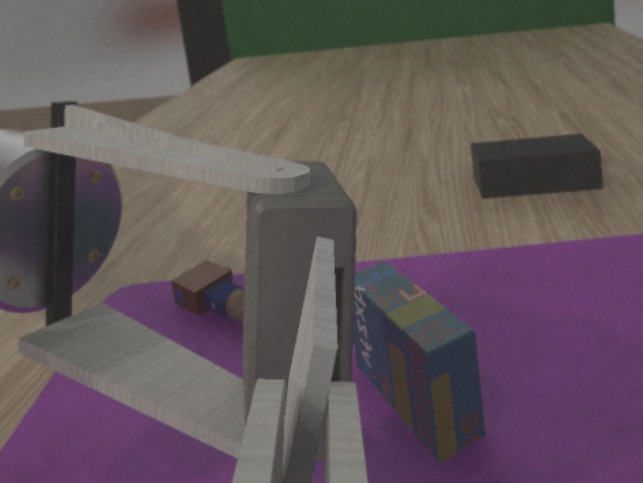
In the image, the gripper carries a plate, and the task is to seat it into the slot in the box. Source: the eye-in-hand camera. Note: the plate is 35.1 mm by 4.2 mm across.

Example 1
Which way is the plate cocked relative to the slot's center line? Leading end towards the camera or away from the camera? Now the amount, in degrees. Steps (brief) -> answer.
Leading end at [311, 307]
50 mm back along its center line: [303, 449]
If it were straight, that would be at [352, 450]
The difference has a component of 17.9 px towards the camera
At about 5.88 px/mm, that's 17.9 / 5.88 = 3.0 mm
Its rear end leans asin(3.0 / 50) = 3° that way, so its leading end points away from the camera
Answer: 3 deg away
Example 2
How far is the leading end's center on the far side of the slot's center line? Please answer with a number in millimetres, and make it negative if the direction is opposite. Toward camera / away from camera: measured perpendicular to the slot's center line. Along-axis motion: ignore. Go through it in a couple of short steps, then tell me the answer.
Leading end at [311, 307], slot at [332, 334]
Gap along the axis ≈ 12.6 mm
Pushed straight in, it lands at [305, 285]
Its miss has a component of 55.7 px towards the camera
Scale that way ≈ 3.59 px/mm
Offset = 55.7 / 3.59 = 15.5 mm
Answer: -15.5
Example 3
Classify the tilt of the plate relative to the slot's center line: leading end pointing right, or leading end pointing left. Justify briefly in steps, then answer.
Leading end at [311, 307]
50 mm back along its center line: [303, 449]
If it were straight, that would be at [352, 450]
The difference has a component of 46.6 px left
At about 6.27 px/mm, that's 46.6 / 6.27 = 7.4 mm
Its rear end leans asin(7.4 / 50) = 9° that way, so its leading end points right
Answer: right
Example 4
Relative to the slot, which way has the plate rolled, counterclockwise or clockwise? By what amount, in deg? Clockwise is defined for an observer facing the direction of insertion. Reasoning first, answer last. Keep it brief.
Across its leading end, its midline runs from [303, 305] to [319, 309]
Matched to the slot, that would run from [302, 307] to [319, 307]
So it's rolled about 10° clockwise
Answer: 10 deg clockwise
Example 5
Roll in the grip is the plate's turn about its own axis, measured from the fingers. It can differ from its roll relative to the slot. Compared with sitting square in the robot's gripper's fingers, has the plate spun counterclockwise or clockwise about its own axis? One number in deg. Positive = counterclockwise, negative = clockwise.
-9
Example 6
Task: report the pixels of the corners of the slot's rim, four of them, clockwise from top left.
[324, 268], [344, 267], [340, 400], [320, 401]
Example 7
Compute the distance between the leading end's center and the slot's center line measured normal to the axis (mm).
15.8
